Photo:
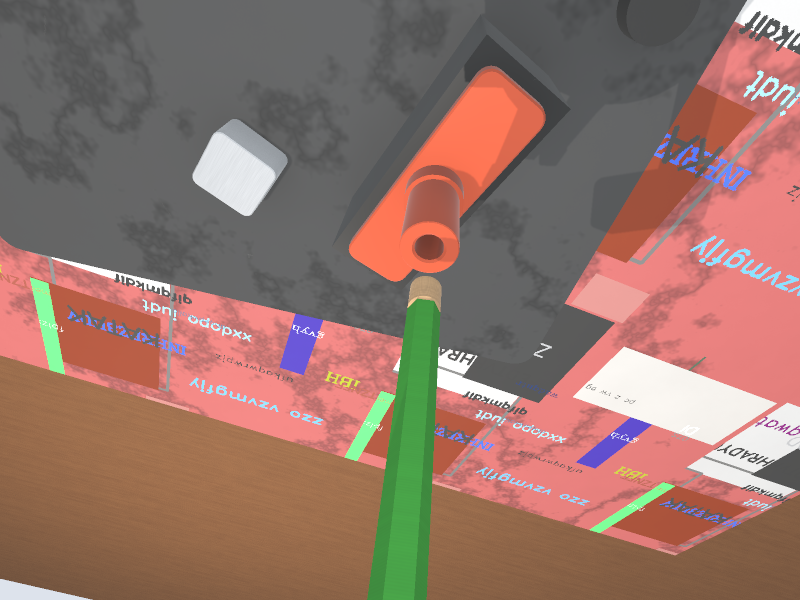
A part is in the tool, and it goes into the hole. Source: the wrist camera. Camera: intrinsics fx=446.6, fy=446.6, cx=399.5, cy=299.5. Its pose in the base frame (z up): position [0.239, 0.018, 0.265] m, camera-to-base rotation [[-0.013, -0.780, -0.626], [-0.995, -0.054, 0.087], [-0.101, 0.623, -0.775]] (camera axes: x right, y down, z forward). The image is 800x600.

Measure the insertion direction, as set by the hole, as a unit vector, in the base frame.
[0.00, 0.00, -1.00]
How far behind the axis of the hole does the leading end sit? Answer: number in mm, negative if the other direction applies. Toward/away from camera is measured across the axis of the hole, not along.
-0.1
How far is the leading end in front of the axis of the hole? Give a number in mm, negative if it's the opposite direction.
+0.1
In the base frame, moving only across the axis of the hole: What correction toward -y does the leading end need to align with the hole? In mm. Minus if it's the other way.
-0.2
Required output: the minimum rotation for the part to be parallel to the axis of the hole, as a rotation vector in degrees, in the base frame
[0, 0, 0]
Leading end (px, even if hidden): [426, 286]
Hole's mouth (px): [429, 248]
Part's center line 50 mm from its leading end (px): [415, 404]
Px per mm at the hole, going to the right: 2.6
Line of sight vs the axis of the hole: 32°
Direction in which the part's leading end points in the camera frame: [0.10, -0.62, 0.78]
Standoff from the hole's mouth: 24.7 mm
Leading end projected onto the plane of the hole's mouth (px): [429, 248]
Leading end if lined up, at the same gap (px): [425, 287]
